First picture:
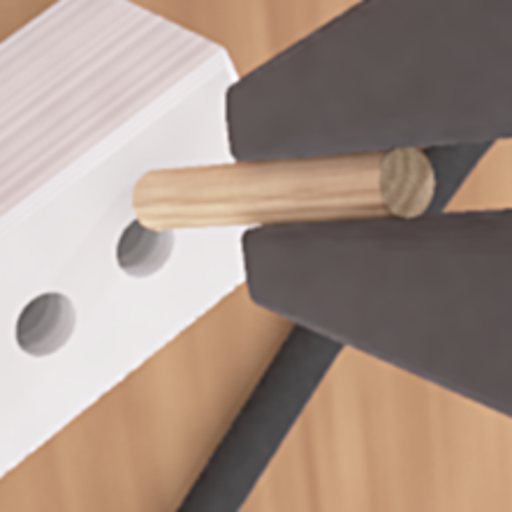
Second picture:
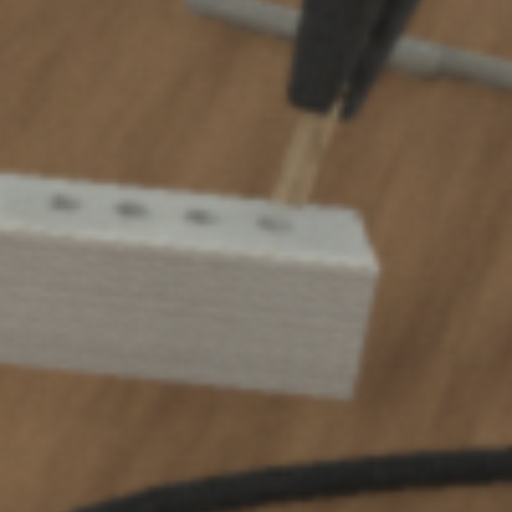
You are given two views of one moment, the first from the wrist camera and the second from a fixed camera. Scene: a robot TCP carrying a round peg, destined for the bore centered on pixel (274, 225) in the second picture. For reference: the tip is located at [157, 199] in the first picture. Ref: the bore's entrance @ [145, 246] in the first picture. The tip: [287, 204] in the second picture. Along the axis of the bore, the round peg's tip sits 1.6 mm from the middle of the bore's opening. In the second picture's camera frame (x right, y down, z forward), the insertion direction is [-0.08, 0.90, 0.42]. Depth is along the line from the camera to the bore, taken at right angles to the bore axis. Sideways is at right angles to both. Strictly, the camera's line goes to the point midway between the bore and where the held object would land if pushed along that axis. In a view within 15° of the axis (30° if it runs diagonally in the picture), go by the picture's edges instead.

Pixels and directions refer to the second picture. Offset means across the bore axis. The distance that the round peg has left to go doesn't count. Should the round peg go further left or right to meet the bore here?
left
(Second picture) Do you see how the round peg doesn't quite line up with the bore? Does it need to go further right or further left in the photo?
It needs to go further left.
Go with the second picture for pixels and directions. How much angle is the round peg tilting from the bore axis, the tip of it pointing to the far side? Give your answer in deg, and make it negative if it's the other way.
-19
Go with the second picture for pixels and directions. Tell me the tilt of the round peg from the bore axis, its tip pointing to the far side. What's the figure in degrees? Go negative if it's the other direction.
-19
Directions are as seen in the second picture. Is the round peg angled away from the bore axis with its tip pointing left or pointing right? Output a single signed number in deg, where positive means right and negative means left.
-8
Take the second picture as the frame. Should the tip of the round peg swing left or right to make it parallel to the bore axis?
Right
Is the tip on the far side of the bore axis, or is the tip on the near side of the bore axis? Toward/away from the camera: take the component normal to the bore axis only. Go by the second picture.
Far side
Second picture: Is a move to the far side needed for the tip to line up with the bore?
No
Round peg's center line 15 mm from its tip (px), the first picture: [279, 191]
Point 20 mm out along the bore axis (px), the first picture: [302, 345]
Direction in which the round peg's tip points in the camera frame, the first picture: [-0.61, 0.00, 0.79]
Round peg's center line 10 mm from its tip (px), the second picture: [311, 135]
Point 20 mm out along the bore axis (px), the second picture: [300, 89]
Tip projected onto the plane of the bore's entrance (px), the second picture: [285, 215]
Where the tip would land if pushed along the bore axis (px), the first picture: [145, 192]
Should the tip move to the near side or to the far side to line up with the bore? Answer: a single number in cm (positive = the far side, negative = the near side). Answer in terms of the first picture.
0.3
